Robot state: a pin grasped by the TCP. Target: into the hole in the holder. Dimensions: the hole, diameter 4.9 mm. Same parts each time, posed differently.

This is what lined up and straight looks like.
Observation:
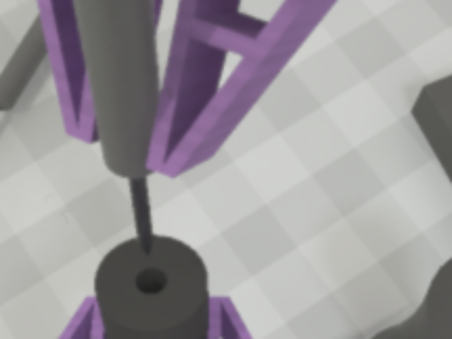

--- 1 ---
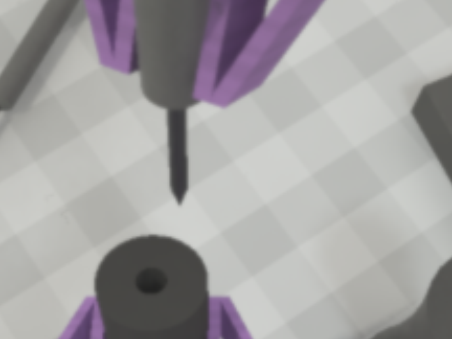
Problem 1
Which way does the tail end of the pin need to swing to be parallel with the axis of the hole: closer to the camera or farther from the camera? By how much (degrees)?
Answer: Farther, 1°
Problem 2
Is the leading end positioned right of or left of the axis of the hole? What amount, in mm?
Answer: Right, 5.1 mm
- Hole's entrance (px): (151, 280)
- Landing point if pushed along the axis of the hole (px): (184, 279)
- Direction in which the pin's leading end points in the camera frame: [-0.02, 0.47, 0.88]

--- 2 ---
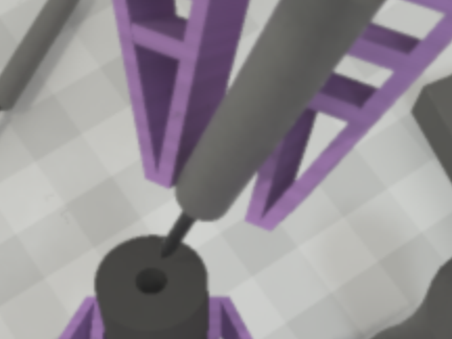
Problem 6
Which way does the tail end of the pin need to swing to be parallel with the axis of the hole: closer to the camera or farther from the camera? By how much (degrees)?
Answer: Farther, 14°
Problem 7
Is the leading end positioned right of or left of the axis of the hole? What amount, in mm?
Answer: Right, 2.0 mm
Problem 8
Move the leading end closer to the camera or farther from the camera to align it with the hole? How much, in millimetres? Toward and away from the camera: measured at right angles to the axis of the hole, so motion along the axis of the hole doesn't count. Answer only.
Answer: Closer, 2.7 mm
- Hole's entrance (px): (151, 280)
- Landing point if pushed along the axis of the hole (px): (162, 265)
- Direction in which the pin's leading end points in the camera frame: [-0.32, 0.28, 0.91]

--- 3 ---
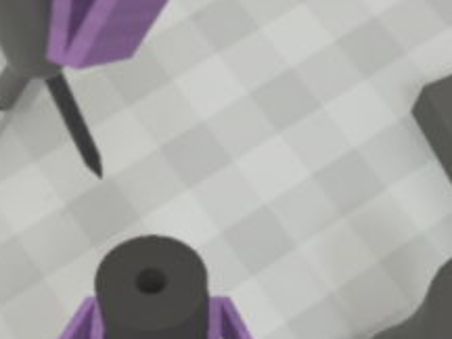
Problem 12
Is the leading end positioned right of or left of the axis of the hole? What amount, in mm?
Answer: Left, 4.6 mm
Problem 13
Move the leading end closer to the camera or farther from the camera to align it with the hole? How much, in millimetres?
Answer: Closer, 3.6 mm
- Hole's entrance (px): (151, 280)
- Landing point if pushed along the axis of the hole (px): (118, 266)
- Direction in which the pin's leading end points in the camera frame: [0.17, 0.46, 0.87]

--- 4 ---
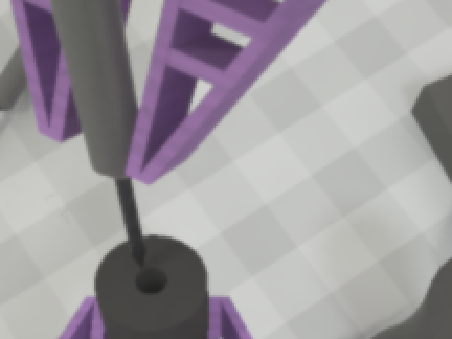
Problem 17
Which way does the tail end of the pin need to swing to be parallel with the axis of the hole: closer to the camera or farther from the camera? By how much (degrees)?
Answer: Closer, 11°
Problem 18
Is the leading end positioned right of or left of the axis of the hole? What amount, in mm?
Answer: Left, 1.2 mm
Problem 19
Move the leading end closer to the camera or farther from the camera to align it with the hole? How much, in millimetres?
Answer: Closer, 2.4 mm
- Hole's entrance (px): (151, 280)
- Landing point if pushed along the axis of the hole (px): (141, 269)
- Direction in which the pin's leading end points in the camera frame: [0.07, 0.62, 0.78]

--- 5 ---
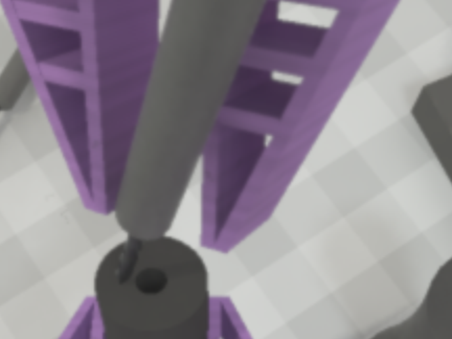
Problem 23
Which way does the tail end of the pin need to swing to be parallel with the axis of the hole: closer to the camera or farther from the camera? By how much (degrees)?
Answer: Farther, 10°
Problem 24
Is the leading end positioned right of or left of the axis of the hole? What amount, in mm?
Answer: Left, 4.7 mm
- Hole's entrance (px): (151, 280)
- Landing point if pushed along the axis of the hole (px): (120, 284)
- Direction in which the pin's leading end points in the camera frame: [-0.26, 0.36, 0.90]

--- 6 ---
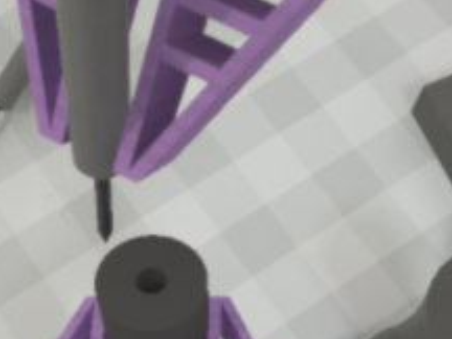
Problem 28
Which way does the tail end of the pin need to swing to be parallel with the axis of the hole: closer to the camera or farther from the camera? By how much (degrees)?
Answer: Farther, 4°
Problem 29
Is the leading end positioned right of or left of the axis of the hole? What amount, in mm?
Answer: Left, 5.9 mm
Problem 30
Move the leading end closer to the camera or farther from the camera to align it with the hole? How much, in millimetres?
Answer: Closer, 7.8 mm
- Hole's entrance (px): (151, 280)
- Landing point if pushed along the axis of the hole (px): (106, 246)
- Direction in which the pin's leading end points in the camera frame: [-0.10, 0.43, 0.90]
